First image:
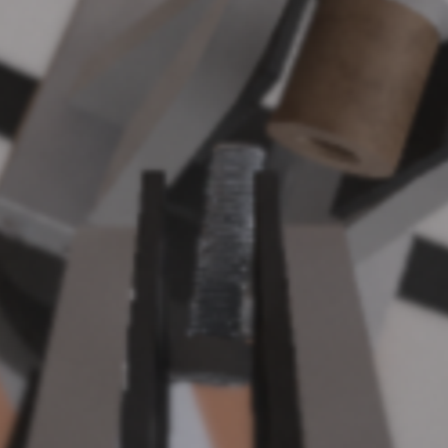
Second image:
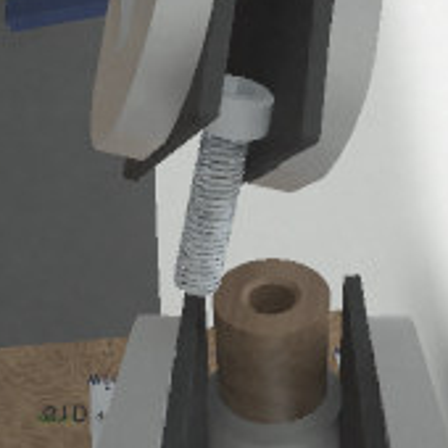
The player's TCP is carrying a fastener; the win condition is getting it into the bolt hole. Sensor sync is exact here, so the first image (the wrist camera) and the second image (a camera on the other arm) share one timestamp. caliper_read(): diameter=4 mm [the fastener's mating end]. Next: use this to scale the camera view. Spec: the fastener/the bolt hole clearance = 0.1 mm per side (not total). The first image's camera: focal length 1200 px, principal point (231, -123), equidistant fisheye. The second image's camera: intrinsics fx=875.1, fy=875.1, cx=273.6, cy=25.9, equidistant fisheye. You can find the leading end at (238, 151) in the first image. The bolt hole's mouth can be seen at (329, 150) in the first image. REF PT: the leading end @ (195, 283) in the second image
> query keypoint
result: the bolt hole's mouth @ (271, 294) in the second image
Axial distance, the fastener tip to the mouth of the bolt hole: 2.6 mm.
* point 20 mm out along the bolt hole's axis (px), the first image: (235, 393)
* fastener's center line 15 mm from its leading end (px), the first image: (213, 342)
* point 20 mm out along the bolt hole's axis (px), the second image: (267, 93)
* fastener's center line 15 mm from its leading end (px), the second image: (228, 123)
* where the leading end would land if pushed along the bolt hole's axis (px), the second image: (197, 306)
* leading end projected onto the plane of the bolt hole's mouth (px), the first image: (250, 121)
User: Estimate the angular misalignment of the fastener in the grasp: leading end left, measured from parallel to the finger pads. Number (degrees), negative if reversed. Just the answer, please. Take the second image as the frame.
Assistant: -8
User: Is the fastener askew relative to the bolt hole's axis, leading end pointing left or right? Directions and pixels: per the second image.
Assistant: left
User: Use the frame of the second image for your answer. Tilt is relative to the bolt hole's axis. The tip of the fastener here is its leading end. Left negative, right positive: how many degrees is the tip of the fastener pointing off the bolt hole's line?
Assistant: -13°
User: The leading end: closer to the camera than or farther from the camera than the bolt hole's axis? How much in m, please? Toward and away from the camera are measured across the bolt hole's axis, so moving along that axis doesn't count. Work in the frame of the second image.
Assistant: closer, 0.0011 m
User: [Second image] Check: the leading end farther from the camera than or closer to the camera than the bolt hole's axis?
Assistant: closer
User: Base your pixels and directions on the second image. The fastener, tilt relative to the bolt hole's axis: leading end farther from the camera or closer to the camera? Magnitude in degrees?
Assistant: closer, 7 degrees
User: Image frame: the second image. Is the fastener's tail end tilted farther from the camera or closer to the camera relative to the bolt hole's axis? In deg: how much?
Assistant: farther, 7 degrees
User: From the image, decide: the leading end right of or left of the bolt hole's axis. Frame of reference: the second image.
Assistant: left
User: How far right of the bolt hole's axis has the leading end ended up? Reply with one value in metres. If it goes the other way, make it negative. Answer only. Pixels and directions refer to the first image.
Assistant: -0.0065
